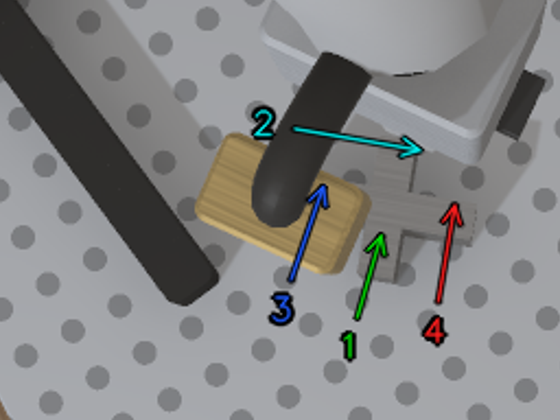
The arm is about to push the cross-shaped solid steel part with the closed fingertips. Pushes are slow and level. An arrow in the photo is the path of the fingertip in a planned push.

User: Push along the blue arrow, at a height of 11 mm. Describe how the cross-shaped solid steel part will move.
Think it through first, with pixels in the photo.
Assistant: The push goes from (291, 280) to (323, 187).
In the photo, it goes mostly up.
The center of mass is at (388, 211).
The push's line passes left of the center of mass.
Pushing up, left of the center of mass, turns it clockwise.
Answer: It slides, and turns clockwise by about 30° (seen from above).
